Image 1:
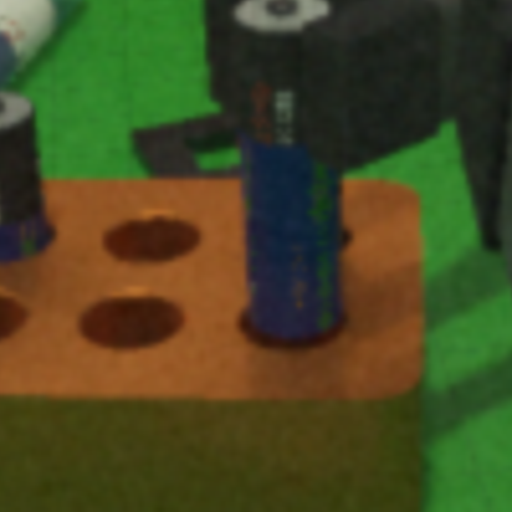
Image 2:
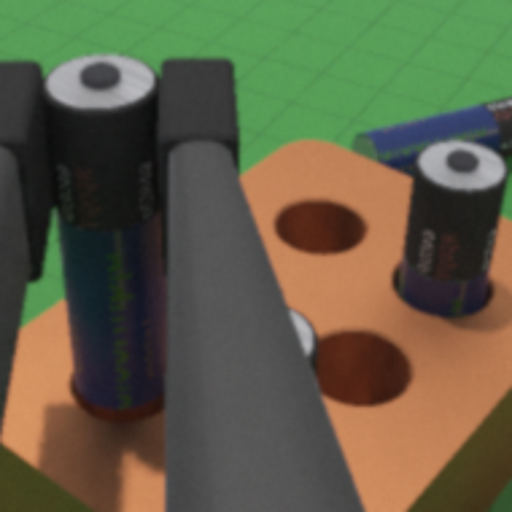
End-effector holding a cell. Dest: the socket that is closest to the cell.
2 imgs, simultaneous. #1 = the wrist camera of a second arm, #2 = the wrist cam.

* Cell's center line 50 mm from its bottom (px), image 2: (100, 80)
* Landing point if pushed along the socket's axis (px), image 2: (123, 381)
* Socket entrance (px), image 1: (291, 320)
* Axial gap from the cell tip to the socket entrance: 1.4 mm
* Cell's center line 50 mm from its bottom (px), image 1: (282, 10)
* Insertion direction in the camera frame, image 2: [-0.01, 0.80, 0.60]
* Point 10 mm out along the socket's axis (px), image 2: (123, 331)
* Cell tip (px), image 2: (122, 375)
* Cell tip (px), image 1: (295, 313)
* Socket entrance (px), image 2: (126, 380)
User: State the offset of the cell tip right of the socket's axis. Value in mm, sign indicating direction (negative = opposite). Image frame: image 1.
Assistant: +0.5
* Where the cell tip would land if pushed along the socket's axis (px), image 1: (295, 320)
